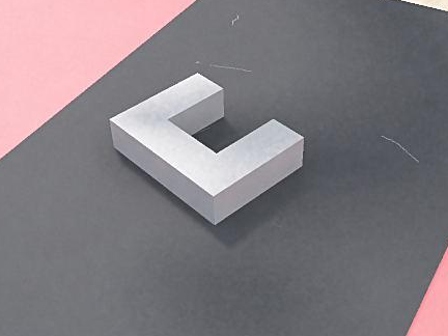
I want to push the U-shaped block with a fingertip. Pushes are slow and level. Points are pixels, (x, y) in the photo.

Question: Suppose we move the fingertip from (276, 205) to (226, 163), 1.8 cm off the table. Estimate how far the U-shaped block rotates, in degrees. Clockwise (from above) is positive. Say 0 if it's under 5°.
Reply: 0
